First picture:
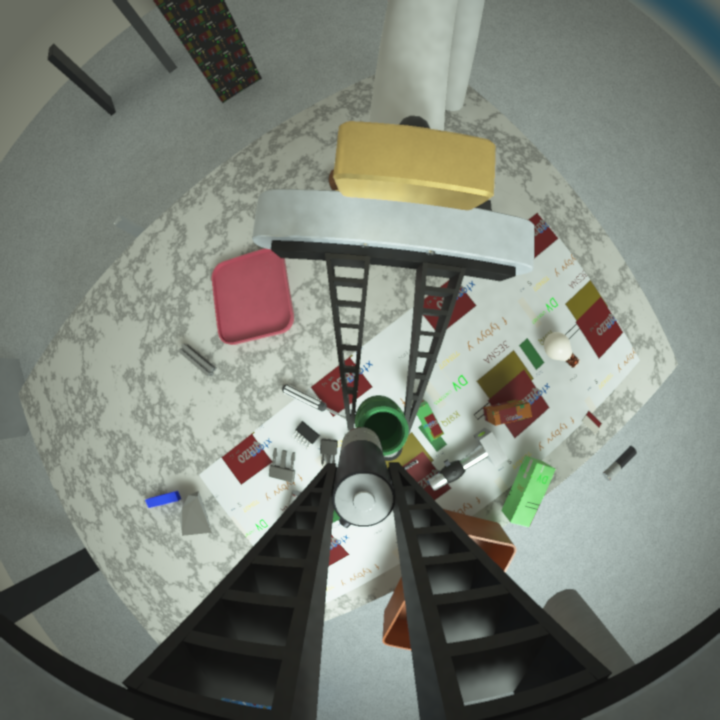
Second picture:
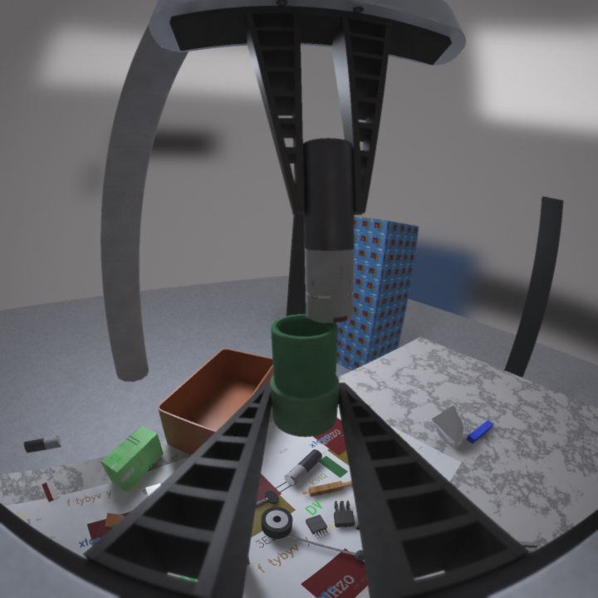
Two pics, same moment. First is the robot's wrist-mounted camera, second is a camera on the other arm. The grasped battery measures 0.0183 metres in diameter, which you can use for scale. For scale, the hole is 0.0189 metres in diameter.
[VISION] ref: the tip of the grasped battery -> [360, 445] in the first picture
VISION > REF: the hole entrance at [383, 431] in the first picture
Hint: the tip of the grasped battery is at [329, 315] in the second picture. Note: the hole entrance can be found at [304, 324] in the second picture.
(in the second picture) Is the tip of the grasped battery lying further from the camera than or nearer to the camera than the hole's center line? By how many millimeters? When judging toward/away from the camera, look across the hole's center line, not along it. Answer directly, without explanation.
8.3 mm further

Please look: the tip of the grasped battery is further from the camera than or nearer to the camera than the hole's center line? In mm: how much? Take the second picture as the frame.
8.3 mm further

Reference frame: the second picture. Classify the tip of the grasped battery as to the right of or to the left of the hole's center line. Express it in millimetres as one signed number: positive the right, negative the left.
9.5

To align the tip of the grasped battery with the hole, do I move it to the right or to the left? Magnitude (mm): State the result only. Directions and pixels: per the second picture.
9.5 mm left

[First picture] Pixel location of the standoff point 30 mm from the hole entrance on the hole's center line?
[388, 446]

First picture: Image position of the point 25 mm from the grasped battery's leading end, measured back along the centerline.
[361, 461]

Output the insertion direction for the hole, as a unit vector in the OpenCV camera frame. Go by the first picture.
[-0.01, 0.03, 1.00]

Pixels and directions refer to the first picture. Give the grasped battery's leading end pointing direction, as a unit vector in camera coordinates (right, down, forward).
[-0.02, 0.01, 1.00]

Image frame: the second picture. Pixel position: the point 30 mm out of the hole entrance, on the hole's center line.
[303, 241]

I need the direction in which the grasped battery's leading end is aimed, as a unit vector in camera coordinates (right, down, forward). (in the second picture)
[0.03, 0.96, 0.27]

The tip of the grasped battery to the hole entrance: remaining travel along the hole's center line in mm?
0.7 mm

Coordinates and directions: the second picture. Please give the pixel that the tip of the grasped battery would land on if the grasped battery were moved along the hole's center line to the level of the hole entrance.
[329, 317]

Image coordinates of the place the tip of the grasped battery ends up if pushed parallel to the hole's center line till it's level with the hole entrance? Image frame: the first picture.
[360, 445]

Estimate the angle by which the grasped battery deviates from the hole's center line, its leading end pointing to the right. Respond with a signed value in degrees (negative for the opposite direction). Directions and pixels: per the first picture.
-0.8
